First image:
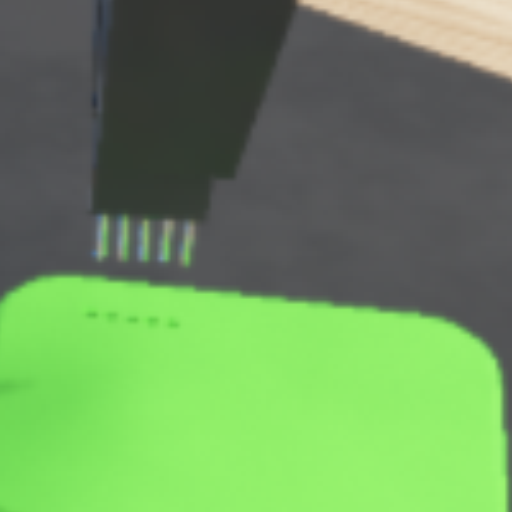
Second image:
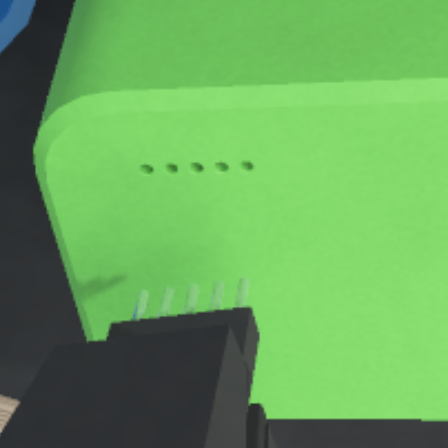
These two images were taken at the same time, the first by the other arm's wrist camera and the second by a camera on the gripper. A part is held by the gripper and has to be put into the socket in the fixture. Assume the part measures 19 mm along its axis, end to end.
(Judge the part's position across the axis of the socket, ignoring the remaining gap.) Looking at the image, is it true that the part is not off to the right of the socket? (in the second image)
No
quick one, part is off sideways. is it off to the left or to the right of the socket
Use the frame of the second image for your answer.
to the right
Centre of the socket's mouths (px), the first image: (131, 318)
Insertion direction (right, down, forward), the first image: [-0.04, 0.79, 0.61]
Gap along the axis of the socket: 12.1 mm
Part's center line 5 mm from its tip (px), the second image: (186, 320)
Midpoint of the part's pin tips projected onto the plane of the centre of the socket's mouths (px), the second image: (208, 201)
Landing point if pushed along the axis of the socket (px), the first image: (133, 339)
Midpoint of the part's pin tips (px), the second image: (193, 287)
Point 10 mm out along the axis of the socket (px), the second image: (183, 239)
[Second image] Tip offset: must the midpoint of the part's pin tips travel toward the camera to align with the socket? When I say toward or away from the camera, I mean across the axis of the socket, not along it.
Yes
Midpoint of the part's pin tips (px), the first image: (142, 258)
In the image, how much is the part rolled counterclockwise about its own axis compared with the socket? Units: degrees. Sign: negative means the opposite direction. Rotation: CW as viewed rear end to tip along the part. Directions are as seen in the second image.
7.0
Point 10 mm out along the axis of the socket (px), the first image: (138, 251)
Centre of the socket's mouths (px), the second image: (196, 168)
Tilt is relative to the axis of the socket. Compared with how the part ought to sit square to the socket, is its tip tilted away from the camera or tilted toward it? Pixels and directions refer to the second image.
Away from the camera
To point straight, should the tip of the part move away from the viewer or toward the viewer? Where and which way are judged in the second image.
toward
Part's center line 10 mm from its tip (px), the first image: (151, 182)
